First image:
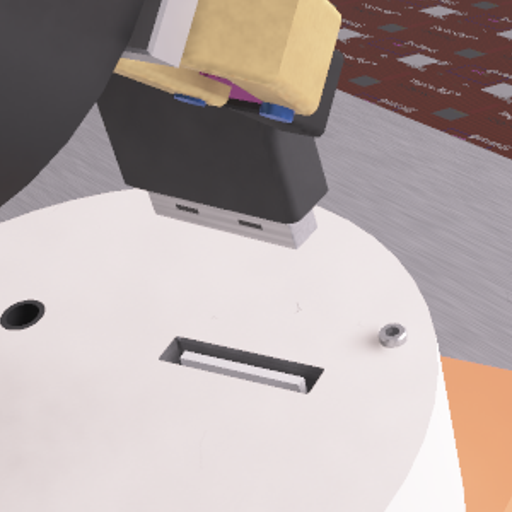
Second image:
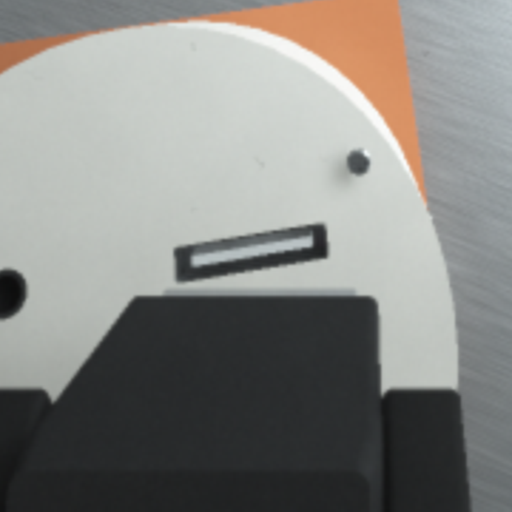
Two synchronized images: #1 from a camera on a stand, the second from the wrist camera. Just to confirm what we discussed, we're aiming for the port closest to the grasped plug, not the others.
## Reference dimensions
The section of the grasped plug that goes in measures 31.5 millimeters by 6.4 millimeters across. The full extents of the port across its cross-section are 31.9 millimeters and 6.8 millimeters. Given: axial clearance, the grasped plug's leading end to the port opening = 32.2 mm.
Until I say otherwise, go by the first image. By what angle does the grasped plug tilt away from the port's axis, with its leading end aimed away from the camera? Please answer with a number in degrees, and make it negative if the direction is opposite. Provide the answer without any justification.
-0.7
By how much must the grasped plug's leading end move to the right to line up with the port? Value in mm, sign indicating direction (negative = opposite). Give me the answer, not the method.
-5.2
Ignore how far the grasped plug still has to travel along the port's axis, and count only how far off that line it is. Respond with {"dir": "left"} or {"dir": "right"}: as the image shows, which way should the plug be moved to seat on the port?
{"dir": "left"}
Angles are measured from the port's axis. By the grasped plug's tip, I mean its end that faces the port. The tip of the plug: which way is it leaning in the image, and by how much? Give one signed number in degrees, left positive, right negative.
-3.1°
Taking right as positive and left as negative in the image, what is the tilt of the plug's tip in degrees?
3.1°
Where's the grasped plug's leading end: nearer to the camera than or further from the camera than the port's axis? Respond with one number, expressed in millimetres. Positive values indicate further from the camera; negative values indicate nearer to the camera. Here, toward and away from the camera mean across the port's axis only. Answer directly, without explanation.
-2.5
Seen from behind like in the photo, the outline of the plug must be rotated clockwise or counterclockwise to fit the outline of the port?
counterclockwise
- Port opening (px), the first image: (239, 364)
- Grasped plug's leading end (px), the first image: (234, 221)
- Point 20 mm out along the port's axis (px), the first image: (217, 277)
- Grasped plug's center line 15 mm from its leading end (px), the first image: (211, 149)
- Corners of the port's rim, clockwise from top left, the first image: (176, 335), (325, 368), (308, 394), (157, 359)
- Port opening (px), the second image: (251, 252)
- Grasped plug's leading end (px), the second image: (260, 310)
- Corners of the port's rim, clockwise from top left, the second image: (173, 247), (325, 222), (329, 258), (175, 284)
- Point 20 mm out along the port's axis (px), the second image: (237, 293)
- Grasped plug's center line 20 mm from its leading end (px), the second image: (236, 383)
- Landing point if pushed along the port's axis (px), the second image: (278, 241)
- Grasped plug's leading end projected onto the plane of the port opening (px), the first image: (270, 365)
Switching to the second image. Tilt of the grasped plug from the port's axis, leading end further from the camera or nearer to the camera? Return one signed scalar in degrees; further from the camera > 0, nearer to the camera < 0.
-2.4
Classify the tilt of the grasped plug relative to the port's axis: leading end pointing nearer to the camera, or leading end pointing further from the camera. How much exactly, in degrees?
Nearer, 2.4°
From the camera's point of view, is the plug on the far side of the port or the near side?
The near side
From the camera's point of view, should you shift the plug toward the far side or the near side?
The far side
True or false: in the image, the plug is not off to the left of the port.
True
